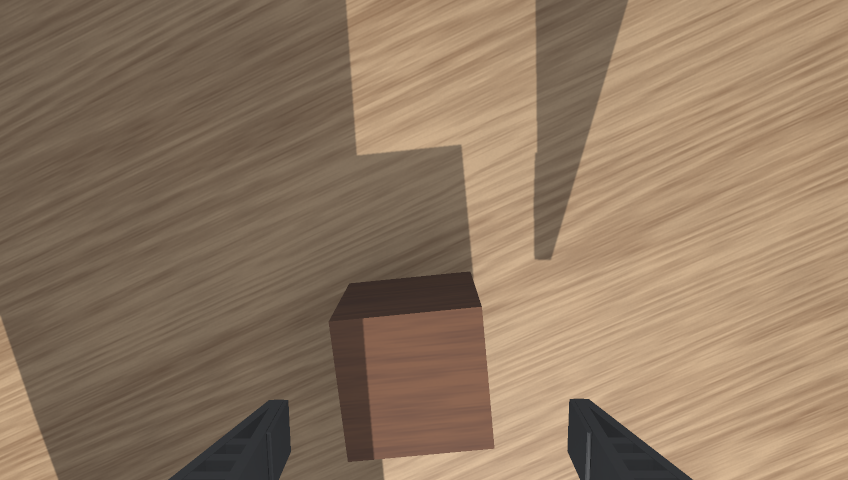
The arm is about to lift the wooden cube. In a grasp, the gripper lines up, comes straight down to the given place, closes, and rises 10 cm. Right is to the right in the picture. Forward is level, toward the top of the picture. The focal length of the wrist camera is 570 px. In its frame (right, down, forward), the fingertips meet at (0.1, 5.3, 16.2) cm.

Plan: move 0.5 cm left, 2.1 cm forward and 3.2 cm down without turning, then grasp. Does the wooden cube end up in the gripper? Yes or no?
Yes

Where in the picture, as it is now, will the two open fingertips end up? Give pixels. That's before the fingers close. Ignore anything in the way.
(295, 321) and (533, 320)

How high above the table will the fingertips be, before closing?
1.6 cm

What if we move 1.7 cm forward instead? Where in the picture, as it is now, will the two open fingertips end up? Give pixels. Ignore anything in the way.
(287, 368) and (570, 367)

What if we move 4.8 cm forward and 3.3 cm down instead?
(307, 240) and (550, 239)

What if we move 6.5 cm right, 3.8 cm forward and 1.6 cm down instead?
(513, 284) and (778, 283)

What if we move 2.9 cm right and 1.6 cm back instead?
(391, 475) and (664, 474)

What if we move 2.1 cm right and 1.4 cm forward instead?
(364, 381) and (647, 380)

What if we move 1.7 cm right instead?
(348, 425) and (626, 424)
